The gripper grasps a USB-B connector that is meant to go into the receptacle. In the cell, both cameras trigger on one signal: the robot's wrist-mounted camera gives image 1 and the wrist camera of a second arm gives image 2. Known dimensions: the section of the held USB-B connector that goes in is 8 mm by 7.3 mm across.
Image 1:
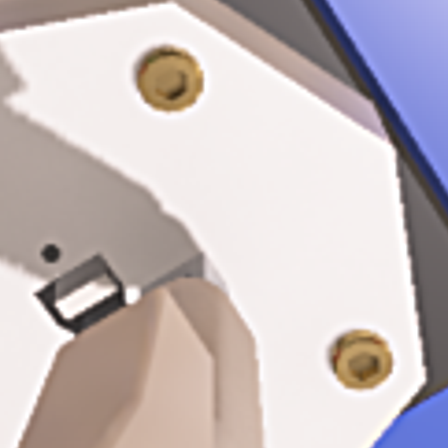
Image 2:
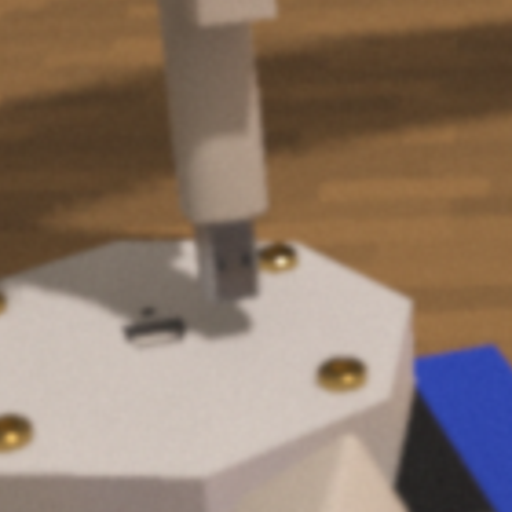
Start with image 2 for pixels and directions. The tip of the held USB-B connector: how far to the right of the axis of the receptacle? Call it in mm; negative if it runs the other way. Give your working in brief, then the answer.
Tip at [232, 294], receptacle at [155, 333]
Gap along the axis ≈ 5.6 mm
Pushed straight in, it lands at [235, 330]
Its miss has a component of 80.0 px to the right
Scale that way ≈ 7.23 px/mm
Offset = 80.0 / 7.23 = 11.1 mm
So: 11.1
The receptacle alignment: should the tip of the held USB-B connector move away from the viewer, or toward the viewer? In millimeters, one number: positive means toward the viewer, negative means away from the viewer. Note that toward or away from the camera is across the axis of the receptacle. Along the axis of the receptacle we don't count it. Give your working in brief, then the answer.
Image 2: tip at [232, 294], receptacle at [155, 333]
Image 1: tip at [190, 297], receptacle at [86, 300]
Let g be the gap along the axis, d the offset away from image 2's camera, and s the offset to the right in image 2
s ≈ 11.1 mm
In image 2 it looks 4.1 mm out along the axis: 0.9 g + 0.44 d - 0.01 s = 4.1
In image 1 it looks -0.1 mm out along the axis: 0.46 g - 0.8 d - 0.38 s = -0.1
Solving: g = 5.6 mm, d = -1.9 mm
So: -1.9
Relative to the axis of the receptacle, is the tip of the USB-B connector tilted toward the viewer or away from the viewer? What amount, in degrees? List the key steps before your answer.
If it were straight, the USB-B connector would be seen about 65° from end-on
It's seen about 73° from end-on
Its tail end leans 73 - 65 = 8° away from the viewer, so its tip points toward the viewer
So: toward, 8°
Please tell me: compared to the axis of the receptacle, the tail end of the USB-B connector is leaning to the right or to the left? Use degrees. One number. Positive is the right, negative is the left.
-1
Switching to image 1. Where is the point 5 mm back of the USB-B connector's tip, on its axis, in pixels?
[190, 315]
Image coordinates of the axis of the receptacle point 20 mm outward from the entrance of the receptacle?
[86, 398]
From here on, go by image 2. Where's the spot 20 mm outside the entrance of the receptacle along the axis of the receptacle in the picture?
[141, 201]
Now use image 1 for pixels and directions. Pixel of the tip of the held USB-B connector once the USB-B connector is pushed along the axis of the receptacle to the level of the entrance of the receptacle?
[187, 273]
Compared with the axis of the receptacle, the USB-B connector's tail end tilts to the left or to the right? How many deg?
left, 4°
